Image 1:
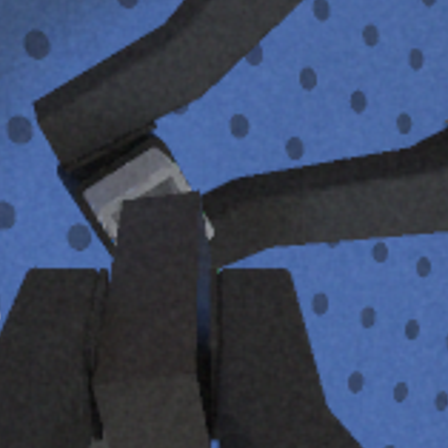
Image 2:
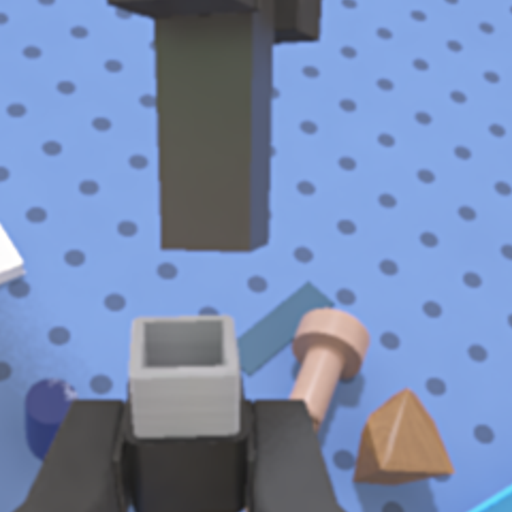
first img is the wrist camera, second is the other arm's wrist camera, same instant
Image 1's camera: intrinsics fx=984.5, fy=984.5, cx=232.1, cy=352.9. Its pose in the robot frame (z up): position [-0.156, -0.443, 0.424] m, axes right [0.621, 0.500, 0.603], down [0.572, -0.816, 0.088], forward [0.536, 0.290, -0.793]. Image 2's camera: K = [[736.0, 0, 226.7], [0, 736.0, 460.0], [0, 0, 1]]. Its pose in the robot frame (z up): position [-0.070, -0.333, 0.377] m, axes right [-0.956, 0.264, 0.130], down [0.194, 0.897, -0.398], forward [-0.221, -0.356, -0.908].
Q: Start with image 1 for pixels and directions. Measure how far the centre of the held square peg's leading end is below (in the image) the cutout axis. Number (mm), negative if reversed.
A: -4

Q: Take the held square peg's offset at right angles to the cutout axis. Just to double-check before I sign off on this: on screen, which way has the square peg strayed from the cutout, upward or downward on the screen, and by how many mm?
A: Upward, 4 mm

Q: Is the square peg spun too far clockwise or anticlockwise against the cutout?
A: clockwise

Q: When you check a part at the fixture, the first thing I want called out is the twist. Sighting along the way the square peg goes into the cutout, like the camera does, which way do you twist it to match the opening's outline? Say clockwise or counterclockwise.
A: counterclockwise

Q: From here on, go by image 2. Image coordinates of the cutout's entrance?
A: x=183, y=343

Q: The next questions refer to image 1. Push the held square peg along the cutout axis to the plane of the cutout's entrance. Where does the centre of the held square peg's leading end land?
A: x=142, y=202

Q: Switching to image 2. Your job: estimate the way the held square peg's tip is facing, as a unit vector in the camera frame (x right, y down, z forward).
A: [0.00, 0.93, 0.38]

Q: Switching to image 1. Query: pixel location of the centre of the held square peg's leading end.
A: x=167, y=229

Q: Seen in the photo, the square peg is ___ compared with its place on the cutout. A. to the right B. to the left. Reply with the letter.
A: B

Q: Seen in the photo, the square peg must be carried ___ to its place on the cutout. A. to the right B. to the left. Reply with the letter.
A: A

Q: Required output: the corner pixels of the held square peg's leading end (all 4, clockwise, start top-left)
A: x=122, y=200, x=199, y=190, x=211, y=258, x=137, y=267

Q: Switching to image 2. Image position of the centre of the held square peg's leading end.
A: x=217, y=247

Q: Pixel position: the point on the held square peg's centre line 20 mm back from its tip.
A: x=216, y=70

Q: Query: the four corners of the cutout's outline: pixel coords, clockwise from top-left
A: x=143, y=321, x=222, y=319, x=227, y=366, x=141, y=368

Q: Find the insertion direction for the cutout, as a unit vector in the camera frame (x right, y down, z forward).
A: [-0.01, 0.73, 0.68]

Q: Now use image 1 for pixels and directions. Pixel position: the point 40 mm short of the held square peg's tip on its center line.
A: x=155, y=395

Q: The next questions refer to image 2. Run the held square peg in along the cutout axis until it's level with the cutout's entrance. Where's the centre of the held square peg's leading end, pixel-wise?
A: x=217, y=340

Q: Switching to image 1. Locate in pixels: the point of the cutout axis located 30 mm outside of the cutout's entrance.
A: x=219, y=291

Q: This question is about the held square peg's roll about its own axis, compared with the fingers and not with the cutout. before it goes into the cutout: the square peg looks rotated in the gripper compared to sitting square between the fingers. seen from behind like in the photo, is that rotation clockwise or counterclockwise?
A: counterclockwise

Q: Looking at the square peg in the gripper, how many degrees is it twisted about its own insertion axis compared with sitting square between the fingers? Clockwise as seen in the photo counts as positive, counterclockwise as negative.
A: -9°

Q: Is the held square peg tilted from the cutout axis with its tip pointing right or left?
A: right

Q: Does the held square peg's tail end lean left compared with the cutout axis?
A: yes

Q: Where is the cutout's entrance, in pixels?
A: x=158, y=224

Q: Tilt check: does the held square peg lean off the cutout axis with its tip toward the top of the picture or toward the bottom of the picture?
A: up
